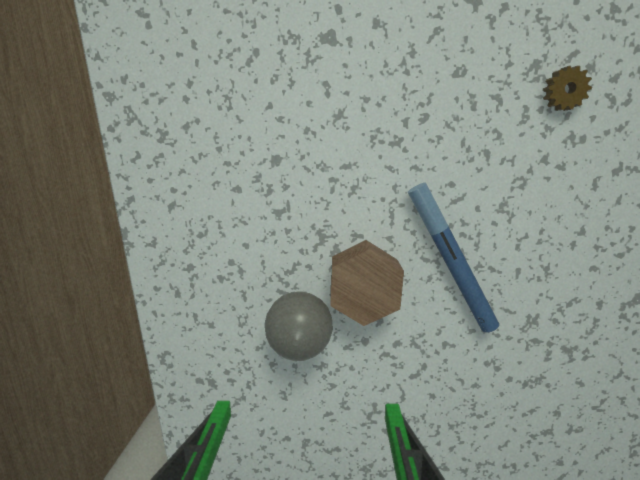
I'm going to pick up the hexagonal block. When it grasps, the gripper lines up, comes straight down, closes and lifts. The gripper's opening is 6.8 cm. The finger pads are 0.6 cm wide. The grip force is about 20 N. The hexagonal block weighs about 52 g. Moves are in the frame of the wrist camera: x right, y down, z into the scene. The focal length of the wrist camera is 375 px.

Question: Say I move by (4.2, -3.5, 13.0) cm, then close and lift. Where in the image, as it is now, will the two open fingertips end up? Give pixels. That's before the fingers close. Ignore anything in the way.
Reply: (323, 290) and (409, 291)

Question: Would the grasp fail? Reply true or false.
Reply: true

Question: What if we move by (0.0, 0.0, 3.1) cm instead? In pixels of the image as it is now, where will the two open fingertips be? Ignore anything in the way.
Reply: (245, 381) and (374, 384)

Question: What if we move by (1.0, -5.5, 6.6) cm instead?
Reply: (273, 271) and (383, 272)

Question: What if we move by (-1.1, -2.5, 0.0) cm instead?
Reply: (205, 351) and (359, 353)

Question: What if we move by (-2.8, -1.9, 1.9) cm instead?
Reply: (184, 353) and (321, 355)

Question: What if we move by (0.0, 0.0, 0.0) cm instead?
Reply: (230, 408) and (383, 411)

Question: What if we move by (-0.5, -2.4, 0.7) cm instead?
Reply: (224, 350) and (371, 352)

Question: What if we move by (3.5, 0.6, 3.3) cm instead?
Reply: (311, 392) and (440, 394)

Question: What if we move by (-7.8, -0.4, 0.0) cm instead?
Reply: (55, 398) and (206, 401)
